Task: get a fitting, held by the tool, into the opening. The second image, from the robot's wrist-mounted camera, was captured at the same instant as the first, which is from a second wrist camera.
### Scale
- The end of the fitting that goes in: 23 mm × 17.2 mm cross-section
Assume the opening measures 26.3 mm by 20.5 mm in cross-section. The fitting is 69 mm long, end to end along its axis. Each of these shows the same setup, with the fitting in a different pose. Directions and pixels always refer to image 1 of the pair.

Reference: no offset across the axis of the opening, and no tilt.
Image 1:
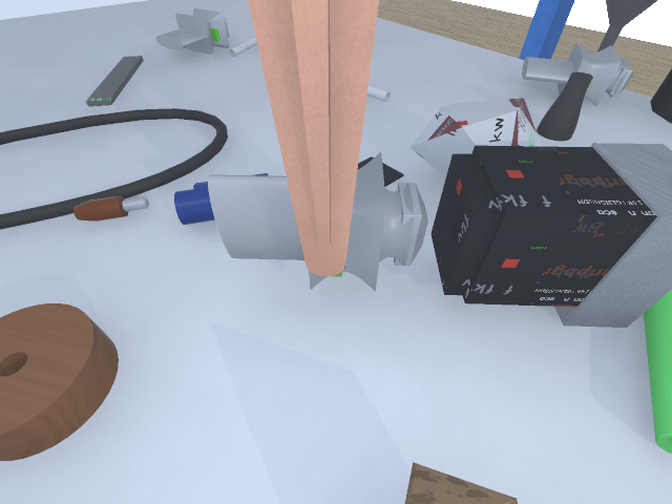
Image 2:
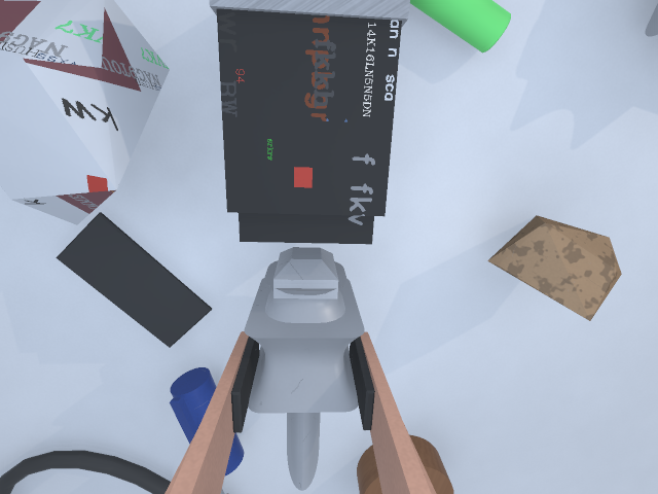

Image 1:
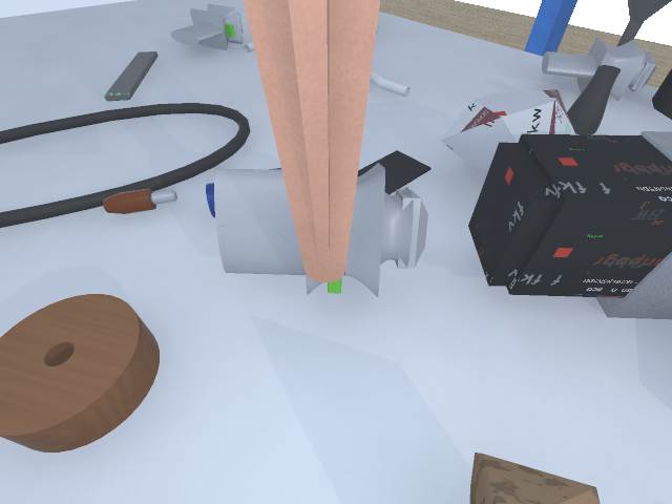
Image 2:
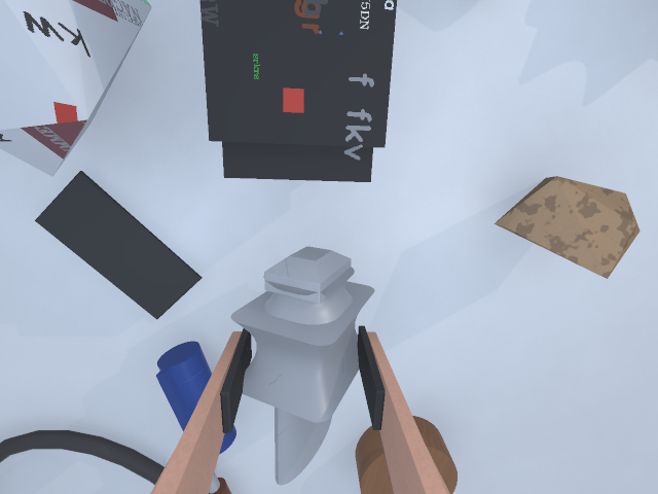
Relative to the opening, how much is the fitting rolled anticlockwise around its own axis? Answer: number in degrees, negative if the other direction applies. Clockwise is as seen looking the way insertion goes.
+28
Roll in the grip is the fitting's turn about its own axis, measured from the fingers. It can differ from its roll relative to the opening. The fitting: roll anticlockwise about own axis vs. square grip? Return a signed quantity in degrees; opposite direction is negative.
+28
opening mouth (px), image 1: [493, 215]
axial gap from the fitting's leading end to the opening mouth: 23 mm
